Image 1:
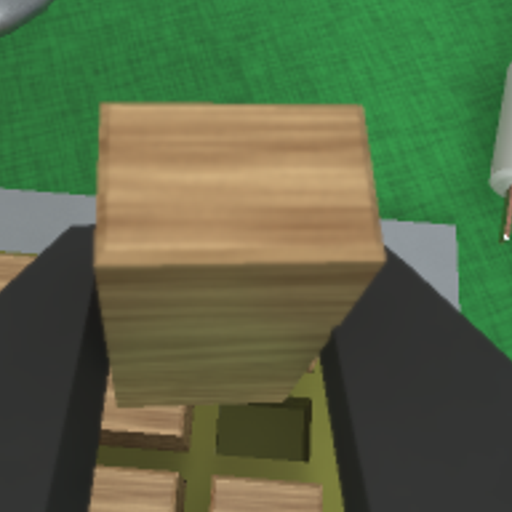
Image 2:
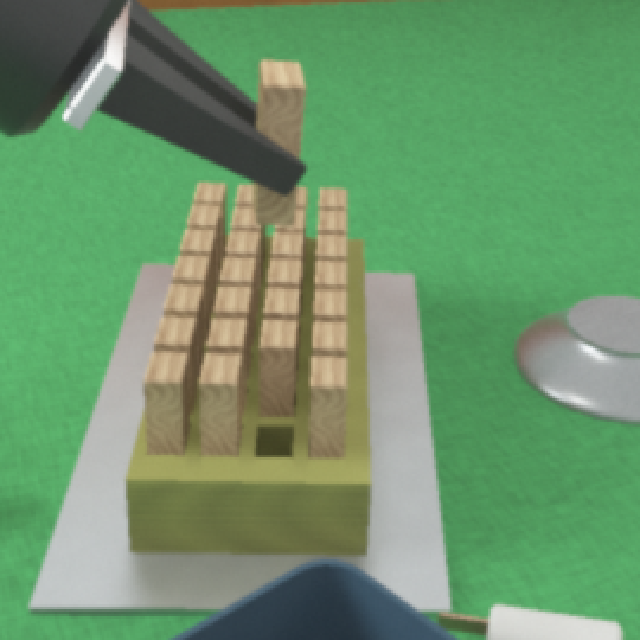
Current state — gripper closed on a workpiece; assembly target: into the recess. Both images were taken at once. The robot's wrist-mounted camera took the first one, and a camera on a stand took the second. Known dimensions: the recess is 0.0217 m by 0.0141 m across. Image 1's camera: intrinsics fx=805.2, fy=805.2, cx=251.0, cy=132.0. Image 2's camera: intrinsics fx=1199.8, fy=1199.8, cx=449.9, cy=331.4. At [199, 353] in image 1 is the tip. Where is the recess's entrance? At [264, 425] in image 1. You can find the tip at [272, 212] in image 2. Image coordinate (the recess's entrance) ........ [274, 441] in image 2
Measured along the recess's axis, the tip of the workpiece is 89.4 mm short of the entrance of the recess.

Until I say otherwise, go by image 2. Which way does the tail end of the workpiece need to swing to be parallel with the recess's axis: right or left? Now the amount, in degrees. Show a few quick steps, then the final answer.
Tip at [272, 212]
50 mm back along its center line: [282, 79]
If it were straight, that would be at [273, 74]
The difference has a component of 8.6 px right
At about 3.03 px/mm, that's 8.6 / 3.03 = 2.8 mm
Its tail end leans asin(2.8 / 50) = 3° that way, so its tip points left
=> Left, 3 degrees
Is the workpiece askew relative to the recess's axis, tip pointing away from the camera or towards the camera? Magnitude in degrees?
Away, 4 degrees
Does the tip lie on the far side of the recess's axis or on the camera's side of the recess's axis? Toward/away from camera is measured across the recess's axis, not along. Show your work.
Tip at [272, 212], recess at [274, 441]
Gap along the axis ≈ 89.4 mm
Pushed straight in, it lands at [270, 422]
Its miss has a component of 18.7 px away from the camera
Scale that way ≈ 1.46 px/mm
Offset = 18.7 / 1.46 = 12.8 mm
=> Far side
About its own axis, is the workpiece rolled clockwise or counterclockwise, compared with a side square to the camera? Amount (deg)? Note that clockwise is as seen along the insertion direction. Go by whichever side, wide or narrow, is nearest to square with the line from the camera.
Counterclockwise, 6 degrees
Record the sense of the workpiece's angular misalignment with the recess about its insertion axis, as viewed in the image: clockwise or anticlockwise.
anticlockwise
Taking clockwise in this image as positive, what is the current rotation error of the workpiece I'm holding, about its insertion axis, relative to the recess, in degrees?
-7°
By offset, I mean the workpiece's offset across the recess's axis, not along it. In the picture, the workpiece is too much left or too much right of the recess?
Too much left
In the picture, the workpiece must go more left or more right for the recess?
More right
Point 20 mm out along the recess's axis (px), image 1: [269, 414]
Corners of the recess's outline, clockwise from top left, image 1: [220, 390], [312, 398], [309, 462], [214, 454]
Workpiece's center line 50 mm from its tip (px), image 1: [236, 188]
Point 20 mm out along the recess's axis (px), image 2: [275, 396]
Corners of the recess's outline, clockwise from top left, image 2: [257, 424], [294, 425], [292, 458], [254, 457]
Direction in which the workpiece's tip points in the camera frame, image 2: [-0.14, 0.83, 0.54]
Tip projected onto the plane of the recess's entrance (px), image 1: [208, 431]
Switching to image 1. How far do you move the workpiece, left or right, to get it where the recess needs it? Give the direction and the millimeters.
12.9 mm right
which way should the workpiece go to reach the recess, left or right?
right
